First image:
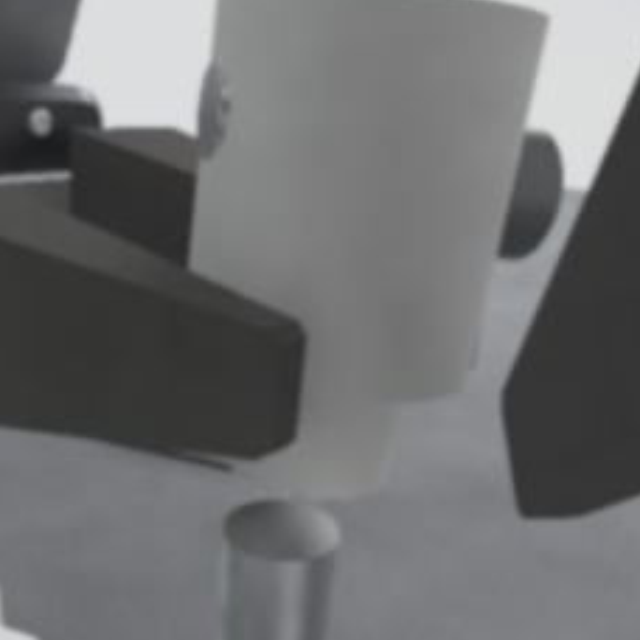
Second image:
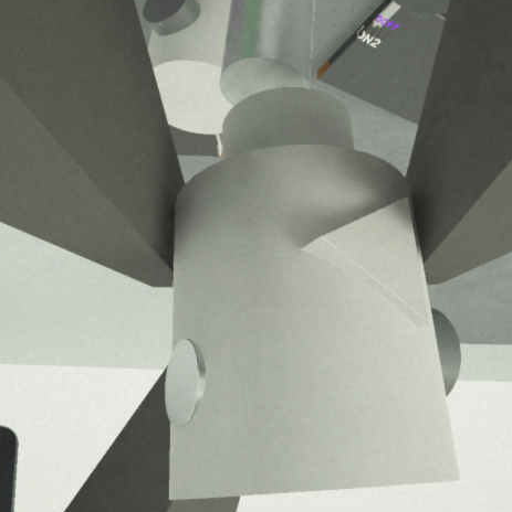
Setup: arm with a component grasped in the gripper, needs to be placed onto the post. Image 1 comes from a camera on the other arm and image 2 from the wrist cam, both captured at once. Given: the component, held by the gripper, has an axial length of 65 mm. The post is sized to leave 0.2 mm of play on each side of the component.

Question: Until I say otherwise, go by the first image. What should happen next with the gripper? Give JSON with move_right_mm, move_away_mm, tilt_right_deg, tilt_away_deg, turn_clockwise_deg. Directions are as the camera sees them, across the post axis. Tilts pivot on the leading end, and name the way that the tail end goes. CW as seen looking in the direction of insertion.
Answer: {"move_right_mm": -3.0, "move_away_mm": -4.0, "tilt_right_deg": -4, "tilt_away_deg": -6, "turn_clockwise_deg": 0}
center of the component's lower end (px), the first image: (304, 466)
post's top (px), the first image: (280, 529)
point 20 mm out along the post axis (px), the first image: (288, 412)
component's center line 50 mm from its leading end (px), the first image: (360, 124)
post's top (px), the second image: (264, 89)
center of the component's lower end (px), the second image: (286, 128)
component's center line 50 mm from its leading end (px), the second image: (306, 390)
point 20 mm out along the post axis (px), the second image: (256, 175)
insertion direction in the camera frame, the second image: [0.07, -0.92, 0.39]
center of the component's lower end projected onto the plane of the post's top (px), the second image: (289, 90)
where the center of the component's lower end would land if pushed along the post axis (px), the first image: (300, 517)
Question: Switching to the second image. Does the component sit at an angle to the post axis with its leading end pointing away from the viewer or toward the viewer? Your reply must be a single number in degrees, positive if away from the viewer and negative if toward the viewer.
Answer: 1
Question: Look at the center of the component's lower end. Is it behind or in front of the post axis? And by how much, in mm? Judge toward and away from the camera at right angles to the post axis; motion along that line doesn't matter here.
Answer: in front, 0.4 mm
